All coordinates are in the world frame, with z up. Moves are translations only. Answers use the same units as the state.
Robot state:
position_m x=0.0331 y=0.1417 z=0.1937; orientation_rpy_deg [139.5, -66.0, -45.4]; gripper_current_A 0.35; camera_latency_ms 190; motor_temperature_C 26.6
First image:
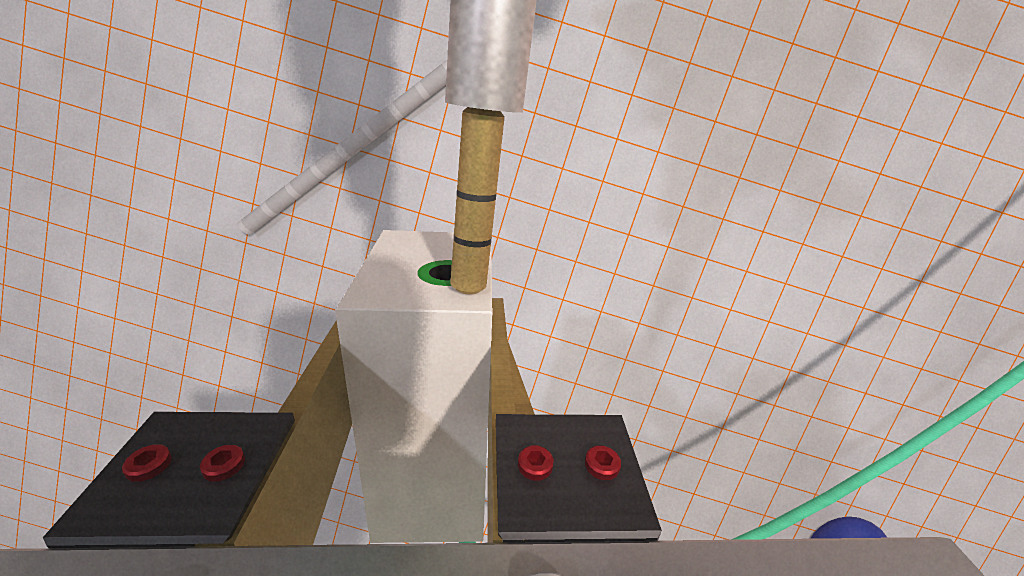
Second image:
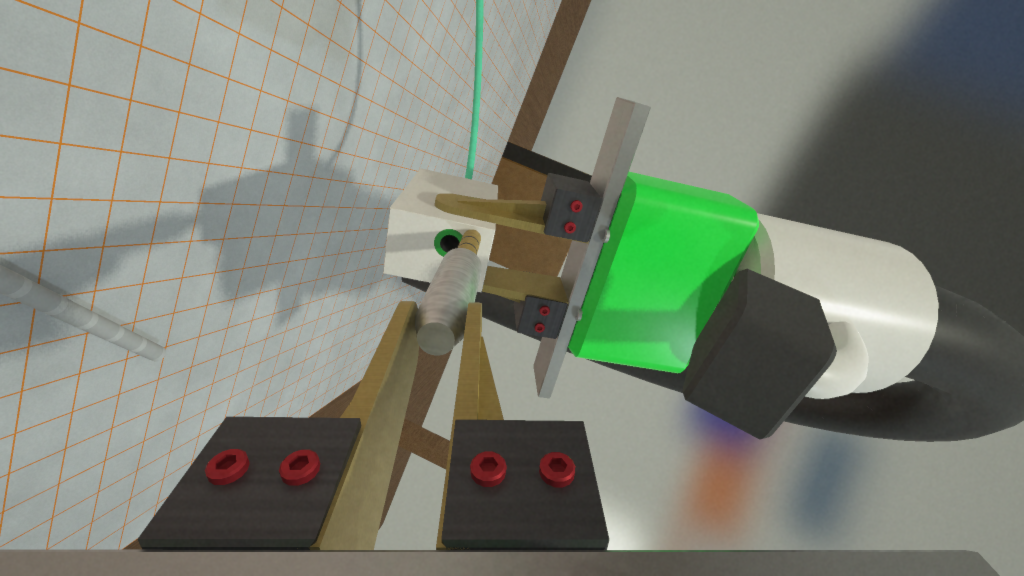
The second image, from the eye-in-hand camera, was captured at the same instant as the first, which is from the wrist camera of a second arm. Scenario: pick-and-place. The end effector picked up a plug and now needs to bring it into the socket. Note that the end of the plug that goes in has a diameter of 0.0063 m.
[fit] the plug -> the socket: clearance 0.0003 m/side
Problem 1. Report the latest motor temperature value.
26.6 C
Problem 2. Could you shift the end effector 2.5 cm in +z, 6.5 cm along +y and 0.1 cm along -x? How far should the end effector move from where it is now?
x=-0.0010 y=0.0650 z=0.0250
